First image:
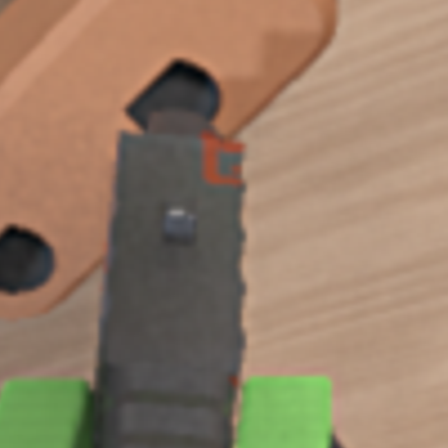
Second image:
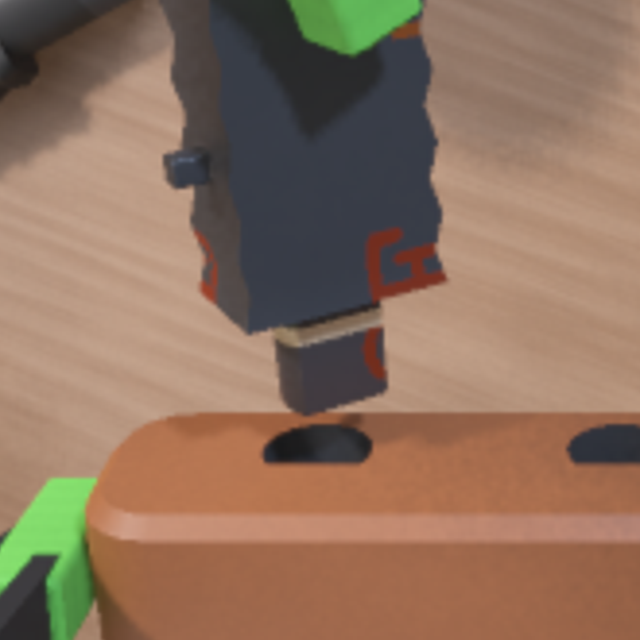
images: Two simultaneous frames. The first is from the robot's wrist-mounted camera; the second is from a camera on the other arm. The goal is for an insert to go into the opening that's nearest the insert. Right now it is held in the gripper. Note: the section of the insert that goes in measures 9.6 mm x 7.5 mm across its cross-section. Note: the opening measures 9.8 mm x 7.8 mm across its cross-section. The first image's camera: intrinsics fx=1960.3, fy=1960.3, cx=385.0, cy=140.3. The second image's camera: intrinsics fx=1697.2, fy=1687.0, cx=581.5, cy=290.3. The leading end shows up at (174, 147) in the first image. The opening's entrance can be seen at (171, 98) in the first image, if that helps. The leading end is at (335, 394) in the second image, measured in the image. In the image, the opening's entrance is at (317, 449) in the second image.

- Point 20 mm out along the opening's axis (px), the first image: (160, 235)
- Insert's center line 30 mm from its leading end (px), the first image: (165, 364)
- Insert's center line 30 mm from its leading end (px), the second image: (300, 70)
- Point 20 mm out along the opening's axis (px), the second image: (303, 242)
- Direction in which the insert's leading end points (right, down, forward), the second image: [0.04, 0.92, 0.40]
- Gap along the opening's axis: 5 mm
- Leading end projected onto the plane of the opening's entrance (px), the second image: (338, 439)
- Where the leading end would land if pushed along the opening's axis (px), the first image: (177, 118)
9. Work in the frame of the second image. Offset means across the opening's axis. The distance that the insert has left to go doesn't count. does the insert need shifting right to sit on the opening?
no
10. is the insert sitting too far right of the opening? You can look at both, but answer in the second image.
yes
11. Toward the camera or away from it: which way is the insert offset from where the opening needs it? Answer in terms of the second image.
Away
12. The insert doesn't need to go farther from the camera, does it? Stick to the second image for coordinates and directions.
No, it doesn't.
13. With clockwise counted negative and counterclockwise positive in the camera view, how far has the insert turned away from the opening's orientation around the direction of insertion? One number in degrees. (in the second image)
+32°
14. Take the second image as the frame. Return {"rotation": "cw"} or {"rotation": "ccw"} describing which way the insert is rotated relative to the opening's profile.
{"rotation": "ccw"}
